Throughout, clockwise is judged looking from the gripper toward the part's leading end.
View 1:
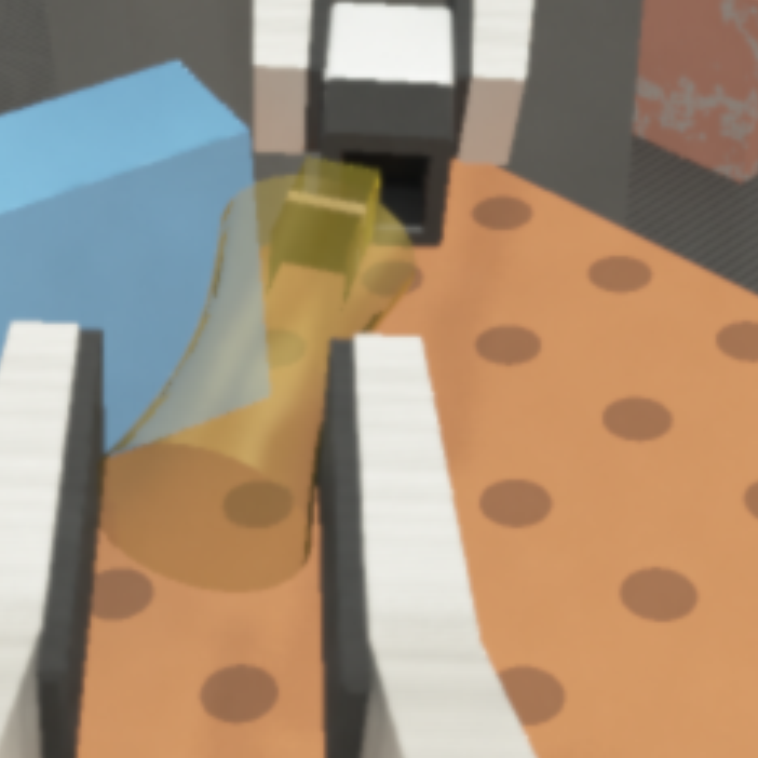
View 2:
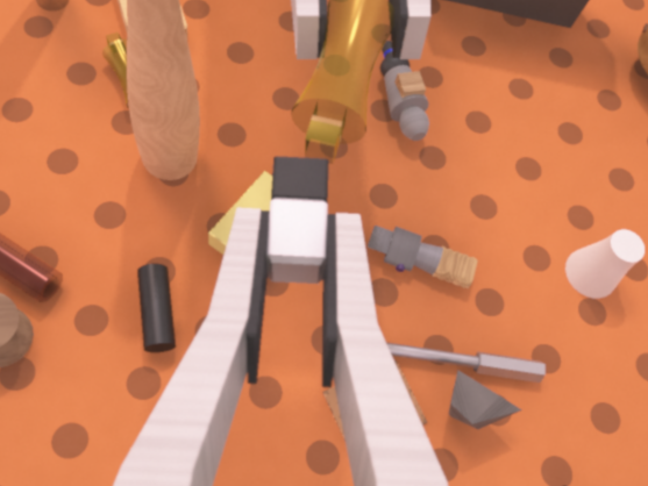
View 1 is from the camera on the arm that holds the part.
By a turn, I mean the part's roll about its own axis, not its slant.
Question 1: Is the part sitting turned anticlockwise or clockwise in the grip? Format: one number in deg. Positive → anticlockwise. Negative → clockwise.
+0.3
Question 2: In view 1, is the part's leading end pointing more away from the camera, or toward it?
Away
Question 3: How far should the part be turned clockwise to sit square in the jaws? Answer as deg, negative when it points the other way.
+0.3
